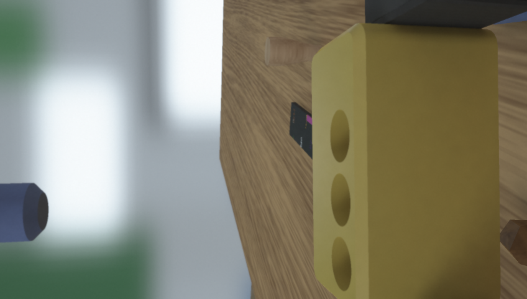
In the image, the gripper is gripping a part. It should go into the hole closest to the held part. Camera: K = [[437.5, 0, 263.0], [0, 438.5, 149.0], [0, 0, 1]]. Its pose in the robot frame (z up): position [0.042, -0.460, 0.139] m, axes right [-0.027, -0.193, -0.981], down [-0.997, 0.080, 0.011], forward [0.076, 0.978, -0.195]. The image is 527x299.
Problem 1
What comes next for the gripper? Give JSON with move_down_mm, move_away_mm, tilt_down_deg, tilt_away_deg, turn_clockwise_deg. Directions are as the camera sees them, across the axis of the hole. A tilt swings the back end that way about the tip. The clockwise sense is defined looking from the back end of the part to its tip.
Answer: {"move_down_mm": -0.1, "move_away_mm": 0.0, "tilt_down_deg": 0, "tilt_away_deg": 0, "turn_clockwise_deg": 0}
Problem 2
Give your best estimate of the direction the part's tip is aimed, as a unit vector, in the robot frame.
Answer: [0.00, 0.00, -1.00]
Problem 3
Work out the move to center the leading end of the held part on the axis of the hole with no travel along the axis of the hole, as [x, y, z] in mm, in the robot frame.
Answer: [0.1, 0.0, 0.0]
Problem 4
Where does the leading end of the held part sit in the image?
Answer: (43, 211)
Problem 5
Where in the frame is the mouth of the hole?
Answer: (340, 199)
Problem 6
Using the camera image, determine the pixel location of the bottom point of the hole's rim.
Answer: (341, 226)
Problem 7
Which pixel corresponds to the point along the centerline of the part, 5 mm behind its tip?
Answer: (12, 212)
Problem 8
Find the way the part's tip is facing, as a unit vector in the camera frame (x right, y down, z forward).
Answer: [0.98, -0.01, 0.20]
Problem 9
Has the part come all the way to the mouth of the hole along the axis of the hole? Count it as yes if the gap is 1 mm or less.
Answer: no
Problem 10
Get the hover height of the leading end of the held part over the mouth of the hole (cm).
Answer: 5.57
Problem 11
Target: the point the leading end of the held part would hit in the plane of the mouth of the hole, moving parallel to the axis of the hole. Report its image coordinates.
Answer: (340, 200)
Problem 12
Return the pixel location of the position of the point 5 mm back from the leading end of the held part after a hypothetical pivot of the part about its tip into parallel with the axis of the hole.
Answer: (12, 212)
